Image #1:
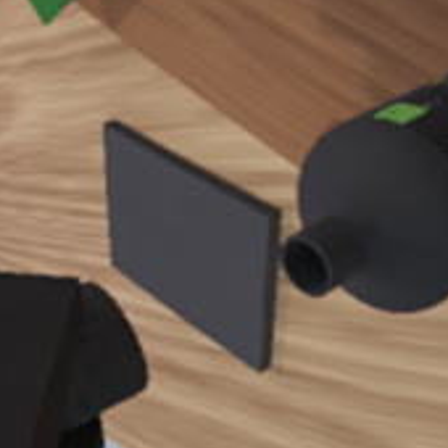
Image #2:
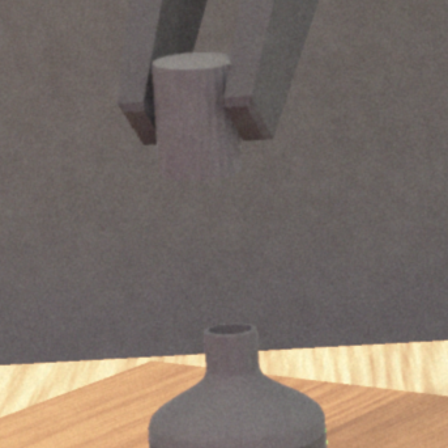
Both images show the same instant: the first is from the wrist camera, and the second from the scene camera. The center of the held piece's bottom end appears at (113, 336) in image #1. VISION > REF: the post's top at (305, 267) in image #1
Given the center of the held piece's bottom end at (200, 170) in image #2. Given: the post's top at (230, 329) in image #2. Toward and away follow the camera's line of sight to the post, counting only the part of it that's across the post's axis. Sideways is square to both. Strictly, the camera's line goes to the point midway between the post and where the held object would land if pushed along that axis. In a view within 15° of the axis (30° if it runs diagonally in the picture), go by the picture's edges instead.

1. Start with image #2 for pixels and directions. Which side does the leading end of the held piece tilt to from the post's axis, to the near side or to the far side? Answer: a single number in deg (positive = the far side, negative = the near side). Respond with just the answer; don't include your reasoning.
6
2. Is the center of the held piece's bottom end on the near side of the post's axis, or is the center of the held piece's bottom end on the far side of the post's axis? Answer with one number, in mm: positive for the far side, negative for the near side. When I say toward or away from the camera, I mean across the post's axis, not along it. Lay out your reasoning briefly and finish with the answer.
Image #2: leading end at (200, 170), post at (230, 329)
Image #1: leading end at (113, 336), post at (305, 267)
Let g be the gap along the axis, d the offset away from image #2's camera, and s the offset to the right in image #2
s ≈ -4.7 mm
In image #2 it looks 38.6 mm out along the axis: 0.97 g + 0.23 d = 38.6
In image #1 it looks 32.4 mm out along the axis: 0.77 g - 0.58 d + 0.25 s = 32.4
Solving: g = 40.7 mm, d = -3.8 mm
Answer: -3.8
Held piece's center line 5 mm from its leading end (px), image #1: (87, 349)
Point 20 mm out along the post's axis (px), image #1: (229, 312)
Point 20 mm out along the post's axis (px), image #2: (225, 249)
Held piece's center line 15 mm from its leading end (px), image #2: (197, 109)
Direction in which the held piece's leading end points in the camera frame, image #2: [0.06, 0.94, 0.34]
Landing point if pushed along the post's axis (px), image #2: (211, 334)
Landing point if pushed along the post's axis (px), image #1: (284, 244)
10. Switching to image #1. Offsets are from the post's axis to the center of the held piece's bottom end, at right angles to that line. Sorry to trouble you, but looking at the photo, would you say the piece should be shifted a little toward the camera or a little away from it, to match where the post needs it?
toward
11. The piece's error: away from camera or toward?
Away from the camera.
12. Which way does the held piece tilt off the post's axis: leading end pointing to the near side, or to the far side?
Near side
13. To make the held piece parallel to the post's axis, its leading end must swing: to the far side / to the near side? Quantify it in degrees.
Far side, 5°
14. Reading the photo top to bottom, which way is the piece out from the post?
Toward the top
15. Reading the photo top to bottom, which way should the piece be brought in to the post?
Toward the bottom
